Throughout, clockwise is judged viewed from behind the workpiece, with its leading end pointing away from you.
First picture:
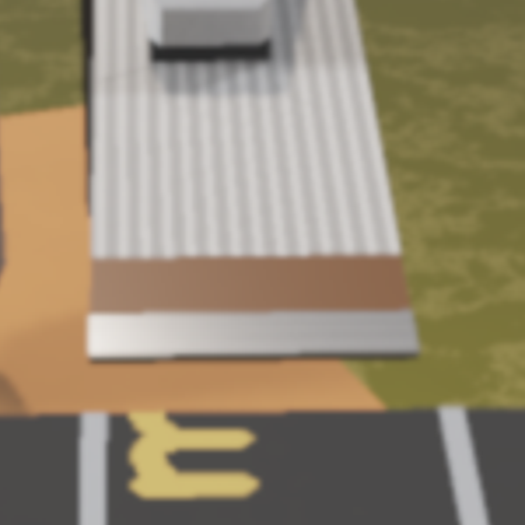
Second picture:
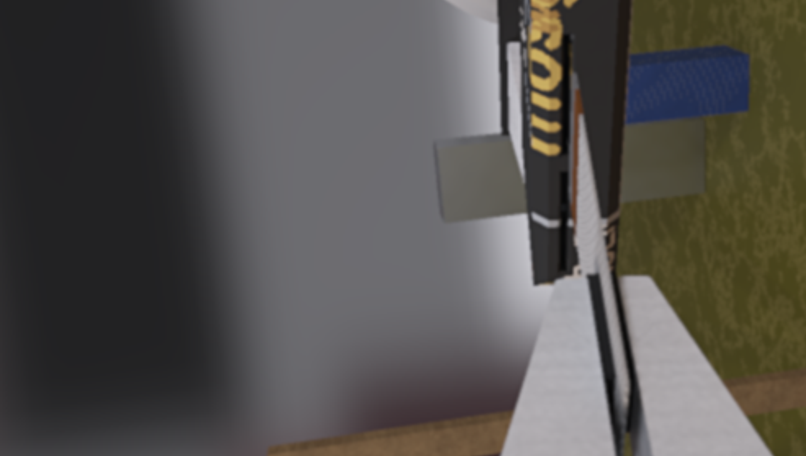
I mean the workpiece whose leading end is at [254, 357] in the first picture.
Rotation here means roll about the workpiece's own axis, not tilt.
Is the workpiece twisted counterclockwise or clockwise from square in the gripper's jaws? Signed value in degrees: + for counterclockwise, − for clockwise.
0
